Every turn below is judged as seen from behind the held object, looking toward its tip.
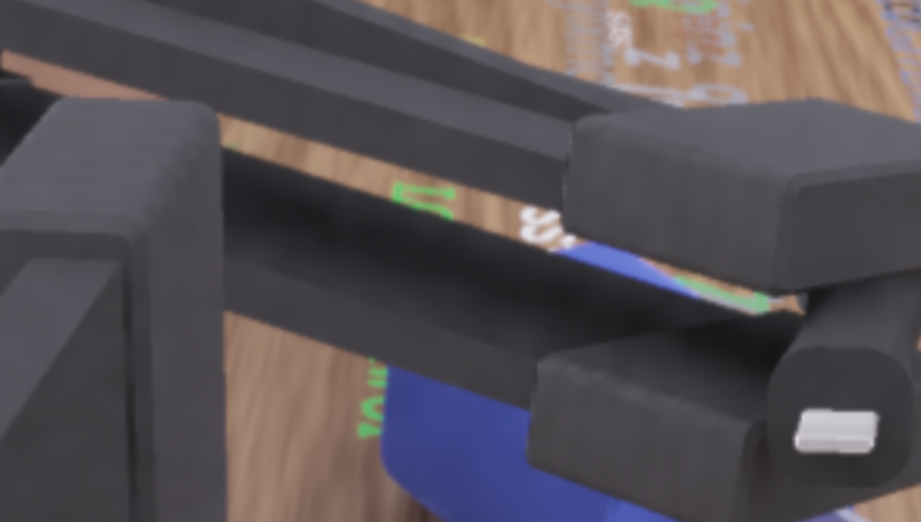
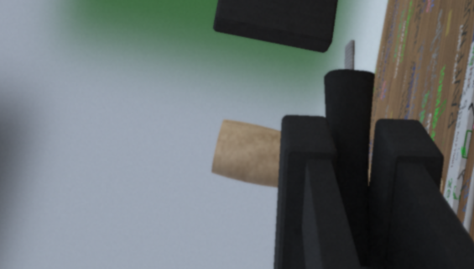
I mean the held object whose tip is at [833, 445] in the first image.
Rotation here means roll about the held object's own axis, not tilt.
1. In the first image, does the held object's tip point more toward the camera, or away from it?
Toward
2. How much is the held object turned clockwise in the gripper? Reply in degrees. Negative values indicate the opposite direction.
+8.5
